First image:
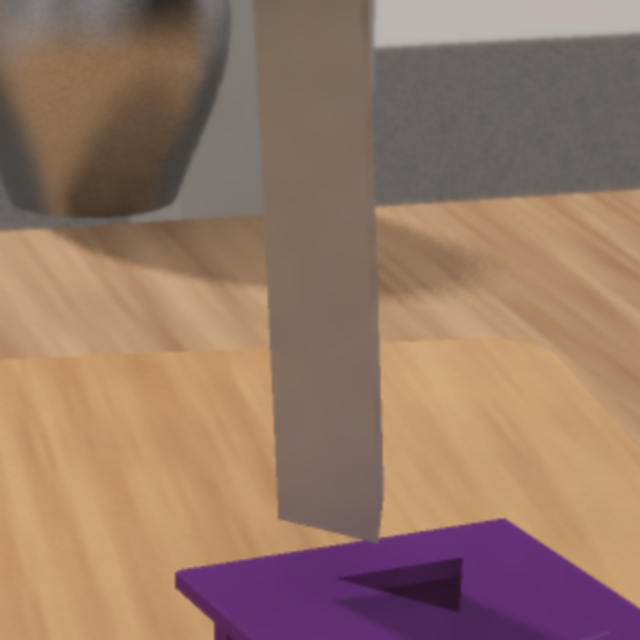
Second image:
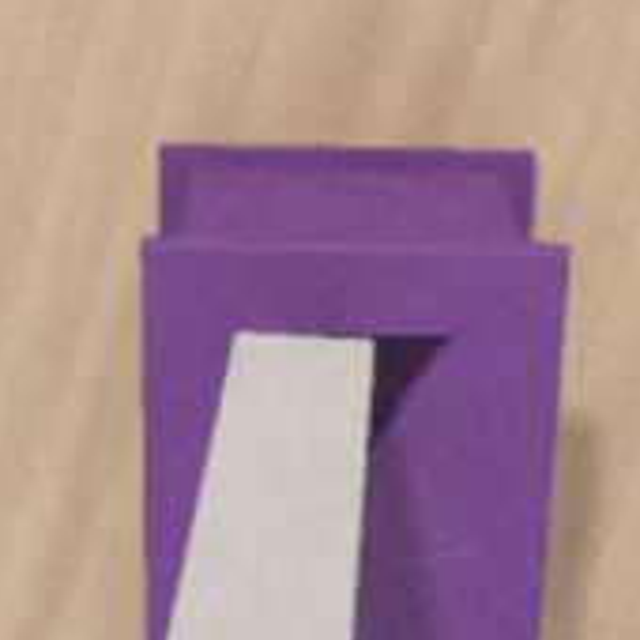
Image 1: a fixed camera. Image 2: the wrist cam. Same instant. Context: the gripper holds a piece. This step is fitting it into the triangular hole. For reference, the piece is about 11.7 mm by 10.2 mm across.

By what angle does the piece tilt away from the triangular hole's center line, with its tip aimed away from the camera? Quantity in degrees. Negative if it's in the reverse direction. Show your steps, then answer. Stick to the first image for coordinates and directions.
Tip at [346, 518]
30 mm back along its center line: [336, 229]
If it were straight, that would be at [355, 223]
The difference has a component of 5.1 px closer to the camera
At about 2.79 px/mm, that's 5.1 / 2.79 = 1.8 mm
Its rear end leans asin(1.8 / 30) = 3° that way, so its tip points farther from the camera
Answer: +3

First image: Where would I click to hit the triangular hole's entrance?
[418, 582]

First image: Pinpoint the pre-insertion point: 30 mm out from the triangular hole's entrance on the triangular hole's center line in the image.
[430, 291]

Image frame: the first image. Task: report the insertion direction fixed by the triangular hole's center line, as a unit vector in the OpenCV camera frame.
[0.01, 0.93, 0.37]

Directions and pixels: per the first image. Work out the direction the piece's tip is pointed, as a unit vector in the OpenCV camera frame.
[0.08, 0.90, 0.42]

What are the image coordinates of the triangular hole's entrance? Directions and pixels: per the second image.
[372, 376]

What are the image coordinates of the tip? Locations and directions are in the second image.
[304, 371]

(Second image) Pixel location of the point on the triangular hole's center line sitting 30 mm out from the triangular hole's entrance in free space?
[390, 562]

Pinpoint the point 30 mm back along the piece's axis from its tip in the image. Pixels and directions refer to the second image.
[274, 574]

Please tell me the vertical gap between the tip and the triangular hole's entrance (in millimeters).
6.4 mm

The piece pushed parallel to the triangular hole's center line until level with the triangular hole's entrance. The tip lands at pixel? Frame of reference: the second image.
[303, 338]

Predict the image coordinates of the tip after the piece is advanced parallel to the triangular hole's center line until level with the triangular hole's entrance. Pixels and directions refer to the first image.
[345, 578]
